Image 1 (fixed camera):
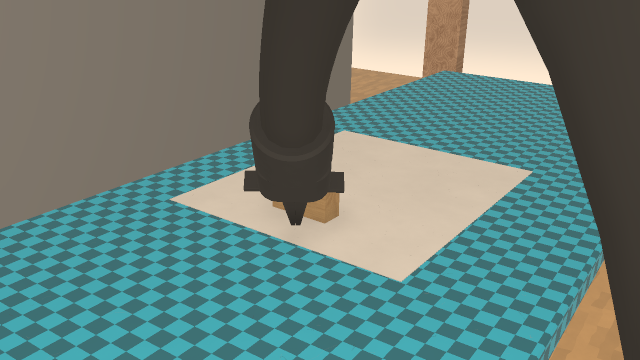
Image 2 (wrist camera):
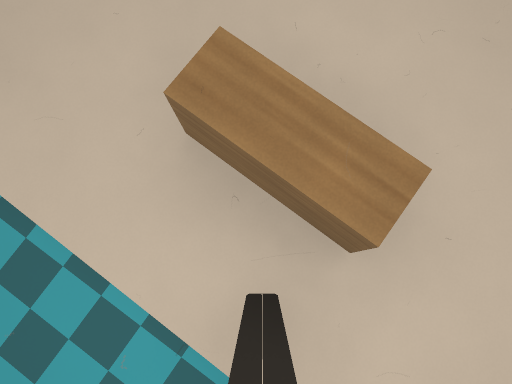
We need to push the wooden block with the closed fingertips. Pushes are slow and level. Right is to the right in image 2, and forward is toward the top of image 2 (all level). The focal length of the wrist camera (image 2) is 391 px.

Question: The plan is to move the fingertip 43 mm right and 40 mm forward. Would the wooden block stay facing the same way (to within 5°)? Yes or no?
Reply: No
